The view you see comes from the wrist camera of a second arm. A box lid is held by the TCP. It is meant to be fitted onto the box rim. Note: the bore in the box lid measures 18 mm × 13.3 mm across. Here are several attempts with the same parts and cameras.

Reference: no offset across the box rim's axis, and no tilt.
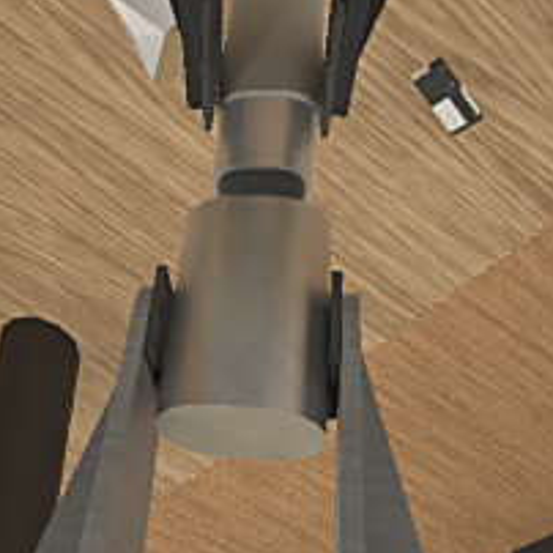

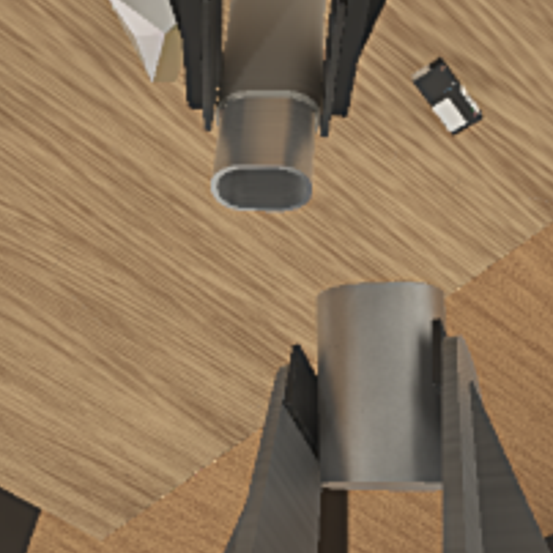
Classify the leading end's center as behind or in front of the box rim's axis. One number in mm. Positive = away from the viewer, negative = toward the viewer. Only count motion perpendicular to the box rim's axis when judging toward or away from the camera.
27
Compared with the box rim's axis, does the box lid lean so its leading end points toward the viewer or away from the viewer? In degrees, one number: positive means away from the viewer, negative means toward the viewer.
-14
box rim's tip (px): [261, 189]
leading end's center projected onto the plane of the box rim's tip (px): [378, 285]

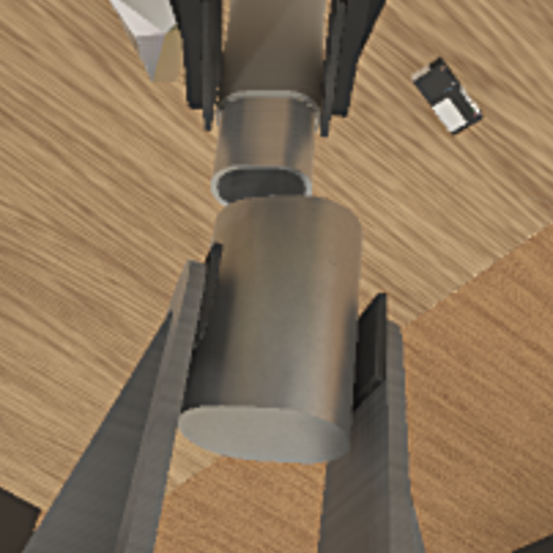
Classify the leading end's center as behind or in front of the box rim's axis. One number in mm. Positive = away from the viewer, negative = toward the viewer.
-1
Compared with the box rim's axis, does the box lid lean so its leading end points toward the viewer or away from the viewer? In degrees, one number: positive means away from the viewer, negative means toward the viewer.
0
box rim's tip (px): [261, 189]
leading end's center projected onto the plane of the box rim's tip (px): [290, 188]

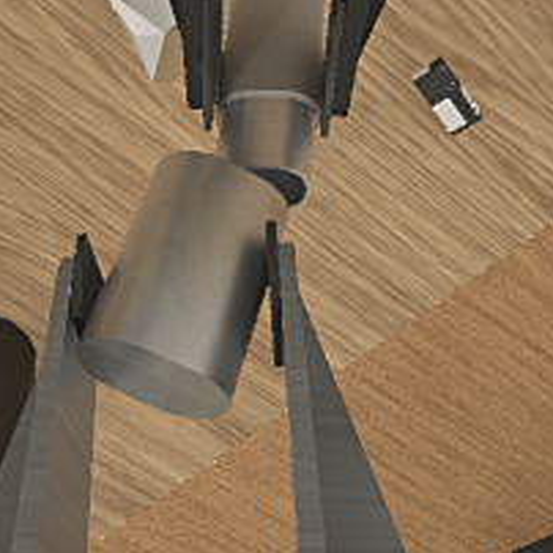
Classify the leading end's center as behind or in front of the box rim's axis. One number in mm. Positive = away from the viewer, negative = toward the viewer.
-1
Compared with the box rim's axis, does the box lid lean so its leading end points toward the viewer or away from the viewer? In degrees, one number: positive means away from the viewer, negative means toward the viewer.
-1
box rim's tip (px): [261, 189]
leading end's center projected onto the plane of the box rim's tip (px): [222, 183]

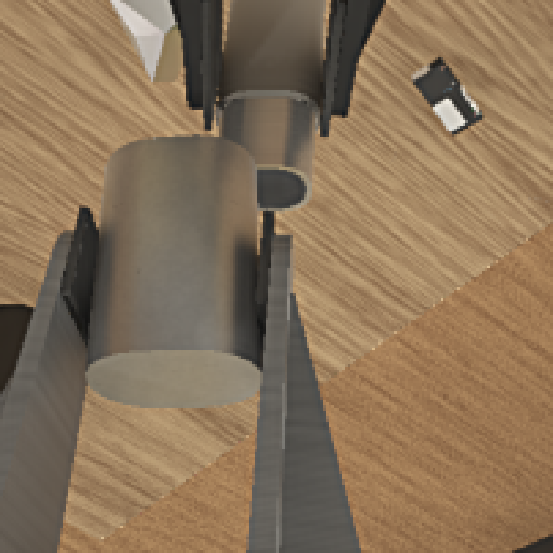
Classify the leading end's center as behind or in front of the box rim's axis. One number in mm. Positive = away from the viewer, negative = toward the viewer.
-8
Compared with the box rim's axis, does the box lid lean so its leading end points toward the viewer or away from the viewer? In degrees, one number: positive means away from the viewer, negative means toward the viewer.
-1
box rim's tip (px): [261, 189]
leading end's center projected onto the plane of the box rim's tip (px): [185, 147]

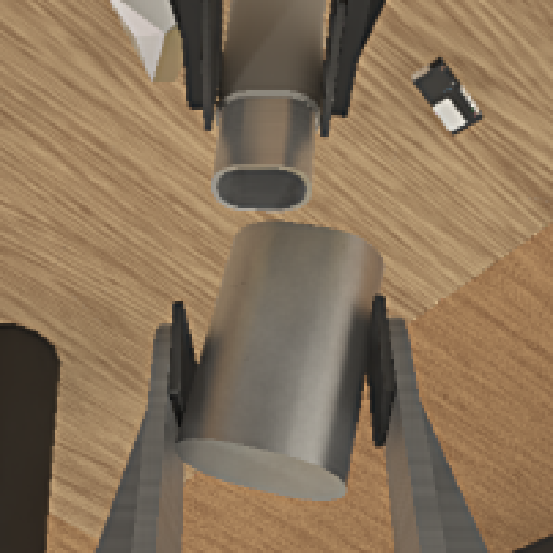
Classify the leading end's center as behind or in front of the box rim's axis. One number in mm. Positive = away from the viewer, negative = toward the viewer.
-1
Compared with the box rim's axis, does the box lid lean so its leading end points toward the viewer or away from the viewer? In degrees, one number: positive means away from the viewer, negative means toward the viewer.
-3
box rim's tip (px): [261, 189]
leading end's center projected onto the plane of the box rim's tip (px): [310, 189]

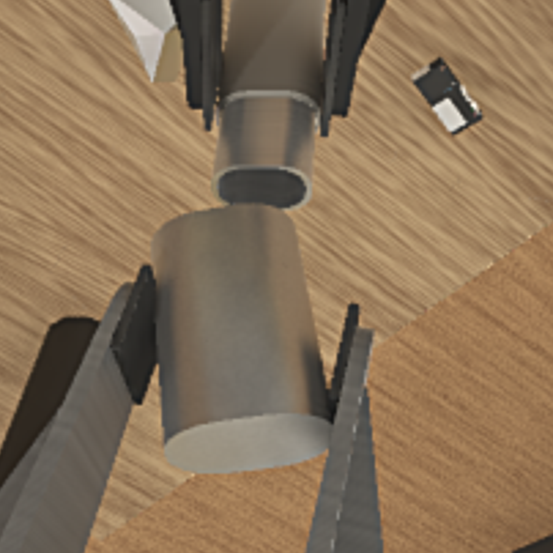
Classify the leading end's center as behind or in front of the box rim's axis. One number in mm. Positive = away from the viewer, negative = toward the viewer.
1
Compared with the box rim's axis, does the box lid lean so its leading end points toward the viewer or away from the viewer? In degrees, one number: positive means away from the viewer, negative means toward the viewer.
2
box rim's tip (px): [261, 189]
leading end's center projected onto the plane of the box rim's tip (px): [229, 189]

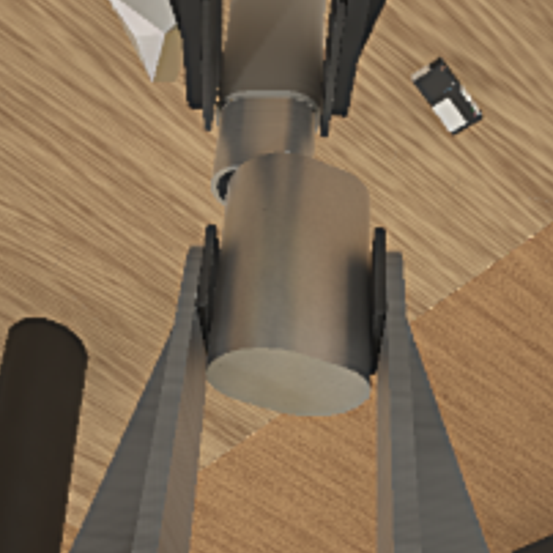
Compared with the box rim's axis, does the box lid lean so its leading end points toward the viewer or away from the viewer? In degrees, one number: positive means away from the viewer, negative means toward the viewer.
0
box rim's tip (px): [261, 189]
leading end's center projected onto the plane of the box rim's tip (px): [298, 193]
